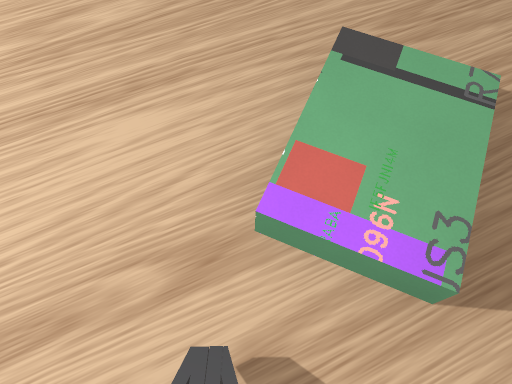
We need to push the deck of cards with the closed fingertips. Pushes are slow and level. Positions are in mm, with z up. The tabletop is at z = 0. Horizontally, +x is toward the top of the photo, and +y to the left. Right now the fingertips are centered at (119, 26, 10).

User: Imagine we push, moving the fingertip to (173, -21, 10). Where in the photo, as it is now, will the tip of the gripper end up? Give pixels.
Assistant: (362, 175)

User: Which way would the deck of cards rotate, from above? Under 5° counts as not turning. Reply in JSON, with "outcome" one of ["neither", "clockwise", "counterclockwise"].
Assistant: {"outcome": "neither"}
